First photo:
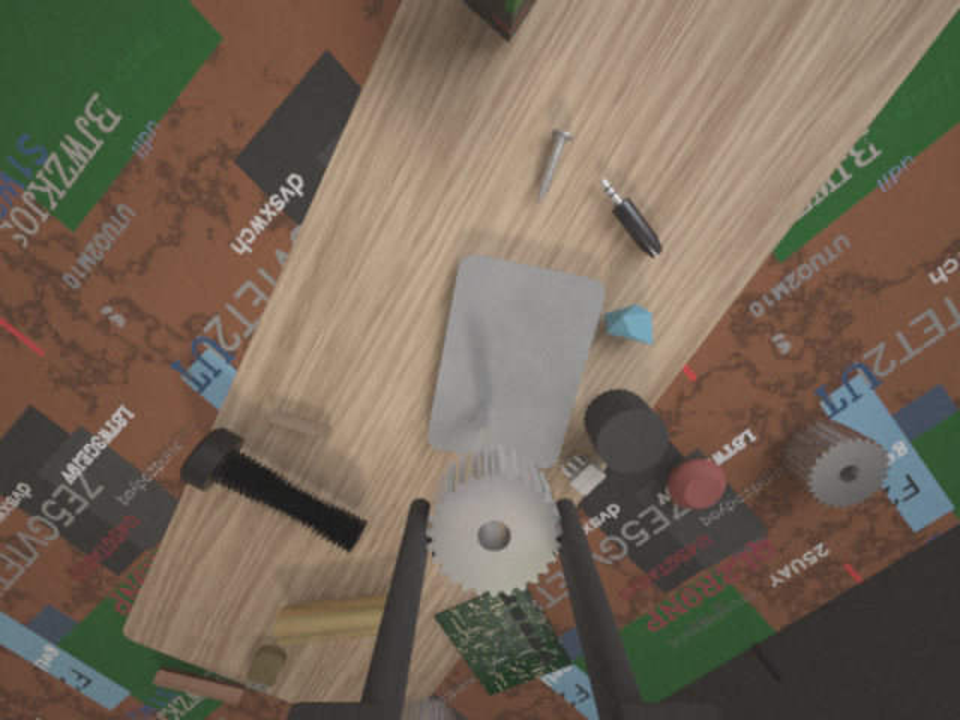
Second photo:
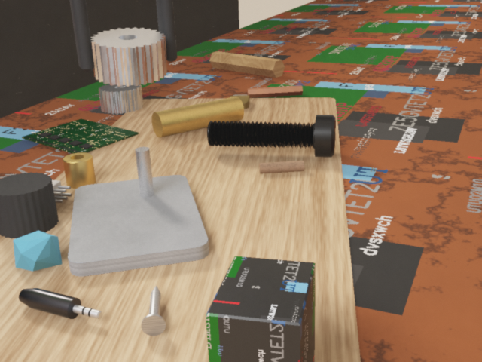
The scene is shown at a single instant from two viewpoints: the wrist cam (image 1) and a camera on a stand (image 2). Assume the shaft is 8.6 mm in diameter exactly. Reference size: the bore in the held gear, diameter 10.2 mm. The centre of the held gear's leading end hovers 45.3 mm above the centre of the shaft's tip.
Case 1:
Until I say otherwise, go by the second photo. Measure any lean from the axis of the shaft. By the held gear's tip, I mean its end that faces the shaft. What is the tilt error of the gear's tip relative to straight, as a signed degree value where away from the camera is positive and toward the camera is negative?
+7°
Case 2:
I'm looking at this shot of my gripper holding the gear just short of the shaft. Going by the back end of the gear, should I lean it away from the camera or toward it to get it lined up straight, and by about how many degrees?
Away from the camera, 7°
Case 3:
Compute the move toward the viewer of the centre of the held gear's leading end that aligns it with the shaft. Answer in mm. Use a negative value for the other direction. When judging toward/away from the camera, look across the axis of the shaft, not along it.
1.7
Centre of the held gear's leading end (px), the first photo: [491, 500]
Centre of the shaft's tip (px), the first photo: [486, 435]
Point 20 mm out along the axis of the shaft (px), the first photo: [487, 458]
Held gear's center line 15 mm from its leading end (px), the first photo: [493, 524]
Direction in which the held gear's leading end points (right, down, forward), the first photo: [-0.01, -0.17, 0.99]
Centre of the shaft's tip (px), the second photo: [142, 149]
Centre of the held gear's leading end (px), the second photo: [131, 73]
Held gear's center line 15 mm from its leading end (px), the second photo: [128, 48]
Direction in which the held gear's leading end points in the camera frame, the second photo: [0.00, 0.87, 0.49]
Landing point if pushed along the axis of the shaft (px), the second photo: [139, 148]
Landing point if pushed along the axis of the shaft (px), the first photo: [489, 439]
